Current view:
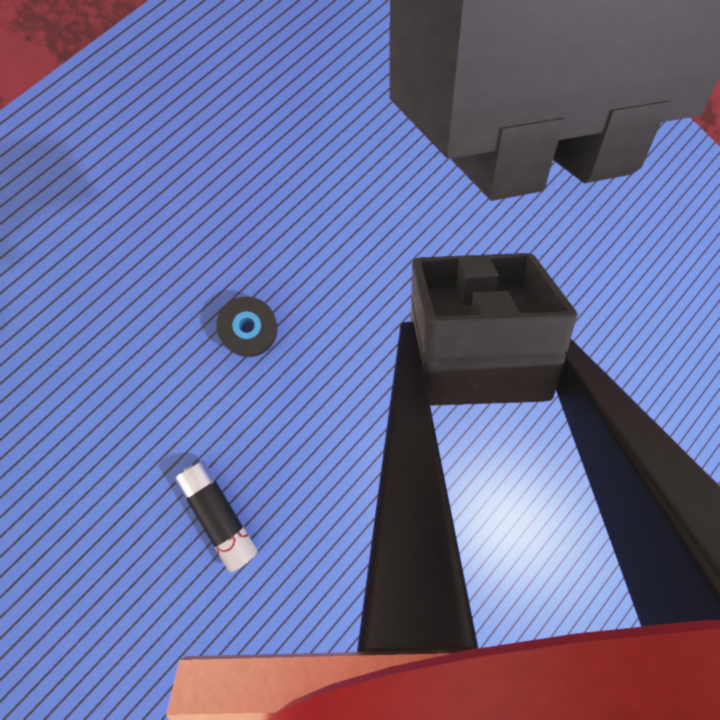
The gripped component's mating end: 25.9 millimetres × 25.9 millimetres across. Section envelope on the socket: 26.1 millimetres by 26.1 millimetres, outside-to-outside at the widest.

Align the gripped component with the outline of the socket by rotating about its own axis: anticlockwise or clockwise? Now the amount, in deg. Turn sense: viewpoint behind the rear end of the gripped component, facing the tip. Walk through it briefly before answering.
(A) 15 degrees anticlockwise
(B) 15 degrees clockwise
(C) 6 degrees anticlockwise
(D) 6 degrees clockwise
Across its tip, its midline runs from [457, 166] to [586, 144]
Matched to the socket, that would run from [452, 158] to [594, 151]
So it's rolled about 15° anticlockwise
Final answer: B
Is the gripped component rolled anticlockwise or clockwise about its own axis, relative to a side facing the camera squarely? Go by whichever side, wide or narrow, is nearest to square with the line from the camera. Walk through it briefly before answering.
Across its tip, its midline runs from [457, 166] to [586, 144]
Square to the camera, that would run from [452, 148] to [599, 162]
So it's rolled about 35° anticlockwise
Final answer: Anticlockwise
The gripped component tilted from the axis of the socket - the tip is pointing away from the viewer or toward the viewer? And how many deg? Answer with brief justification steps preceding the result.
If it were straight, the gripped component would be seen about 77° from end-on
It's seen about 67° from end-on
Its rear end leans 77 - 67 = 10° toward the viewer, so its tip points away from the viewer
Final answer: Away, 10 degrees
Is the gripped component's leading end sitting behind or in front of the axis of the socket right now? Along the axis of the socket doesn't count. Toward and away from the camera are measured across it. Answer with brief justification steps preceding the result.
Tip at [523, 155], socket at [486, 282]
Gap along the axis ≈ 27.5 mm
Pushed straight in, it lands at [500, 295]
Its miss has a component of 11.2 px toward the viewer
Scale that way ≈ 2.21 px/mm
Offset = 11.2 / 2.21 = 5.1 mm
Final answer: In front
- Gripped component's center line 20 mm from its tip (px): [555, 11]
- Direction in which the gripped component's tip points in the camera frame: [0.04, 0.67, 0.74]
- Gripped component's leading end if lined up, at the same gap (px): [505, 147]
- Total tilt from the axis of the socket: 11 degrees
